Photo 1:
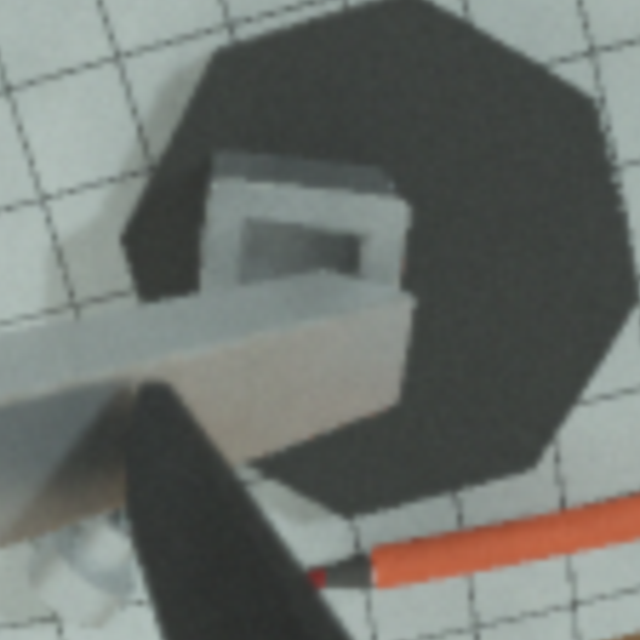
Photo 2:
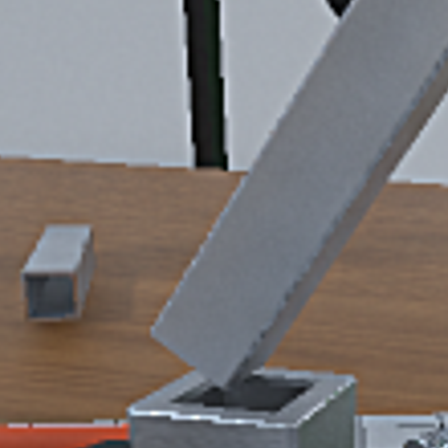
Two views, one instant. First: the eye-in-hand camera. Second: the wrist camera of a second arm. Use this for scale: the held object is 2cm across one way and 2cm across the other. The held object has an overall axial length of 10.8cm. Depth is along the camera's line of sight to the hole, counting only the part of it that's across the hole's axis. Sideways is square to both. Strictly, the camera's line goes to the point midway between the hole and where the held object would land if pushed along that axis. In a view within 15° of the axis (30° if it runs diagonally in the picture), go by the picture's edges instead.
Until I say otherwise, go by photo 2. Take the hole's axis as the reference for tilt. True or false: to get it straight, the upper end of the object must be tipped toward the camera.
False
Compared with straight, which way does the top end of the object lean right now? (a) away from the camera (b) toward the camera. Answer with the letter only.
b
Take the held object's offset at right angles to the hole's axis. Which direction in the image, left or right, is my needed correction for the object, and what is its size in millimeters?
Right, 7.0 mm
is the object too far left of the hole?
yes
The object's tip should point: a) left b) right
b
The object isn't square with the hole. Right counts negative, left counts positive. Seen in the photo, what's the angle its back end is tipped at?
-30°
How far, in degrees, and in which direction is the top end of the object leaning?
30° to the right
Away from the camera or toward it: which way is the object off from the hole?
away
